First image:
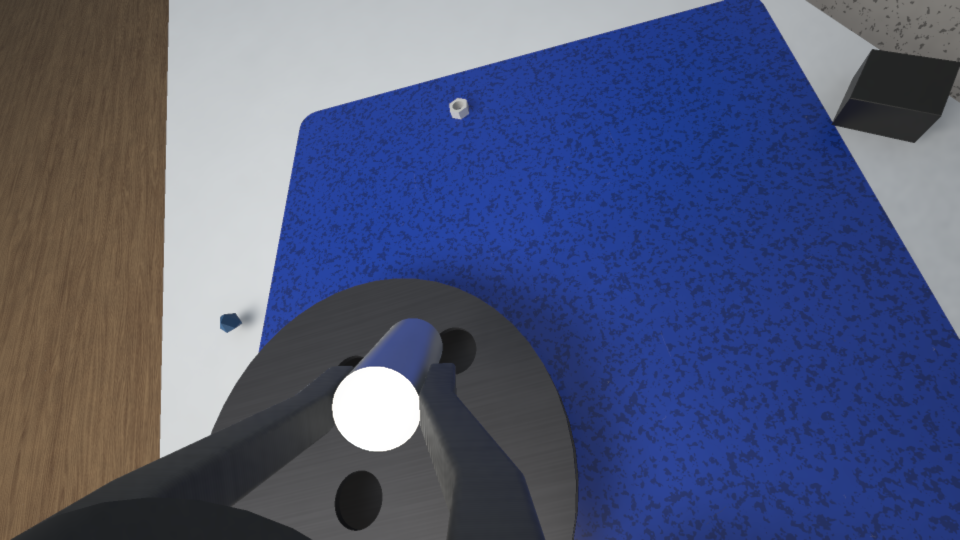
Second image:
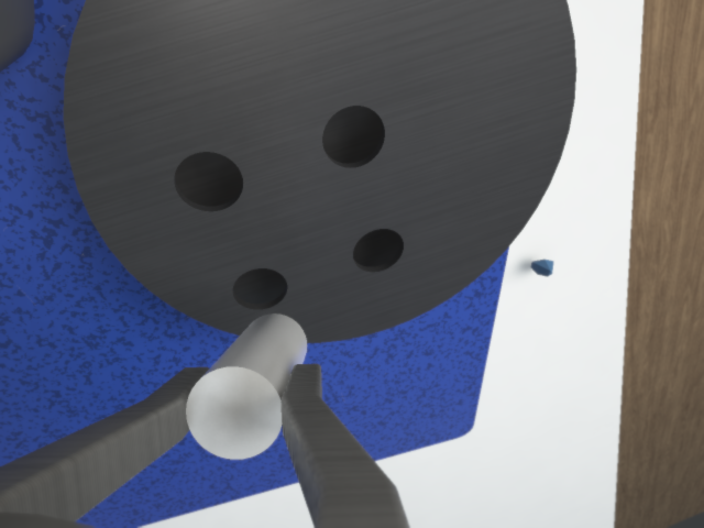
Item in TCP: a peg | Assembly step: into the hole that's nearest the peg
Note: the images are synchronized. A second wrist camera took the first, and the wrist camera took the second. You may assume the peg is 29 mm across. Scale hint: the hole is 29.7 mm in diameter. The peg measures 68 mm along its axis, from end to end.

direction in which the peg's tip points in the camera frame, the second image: [0.00, -0.12, 0.99]
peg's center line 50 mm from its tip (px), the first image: (389, 387)
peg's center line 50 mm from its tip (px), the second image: (248, 389)
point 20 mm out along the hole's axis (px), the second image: (263, 314)
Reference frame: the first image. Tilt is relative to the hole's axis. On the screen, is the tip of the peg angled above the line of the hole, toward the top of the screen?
Yes
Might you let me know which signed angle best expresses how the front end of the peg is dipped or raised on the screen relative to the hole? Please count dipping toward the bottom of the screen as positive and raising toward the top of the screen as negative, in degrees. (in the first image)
-32°
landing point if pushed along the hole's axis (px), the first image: (447, 367)
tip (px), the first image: (413, 346)
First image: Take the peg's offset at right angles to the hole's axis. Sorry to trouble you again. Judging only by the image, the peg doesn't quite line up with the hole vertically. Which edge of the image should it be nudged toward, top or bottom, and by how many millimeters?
Top, 10.1 mm
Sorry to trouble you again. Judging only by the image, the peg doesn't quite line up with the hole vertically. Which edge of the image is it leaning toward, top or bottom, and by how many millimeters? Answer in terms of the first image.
Bottom, 10.1 mm
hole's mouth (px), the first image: (453, 350)
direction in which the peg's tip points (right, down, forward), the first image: [0.00, -0.12, 0.99]
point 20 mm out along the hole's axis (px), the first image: (442, 342)
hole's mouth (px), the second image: (260, 289)
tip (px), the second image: (274, 345)
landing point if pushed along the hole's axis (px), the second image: (264, 274)
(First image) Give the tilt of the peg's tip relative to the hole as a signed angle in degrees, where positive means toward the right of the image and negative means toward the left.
-12°
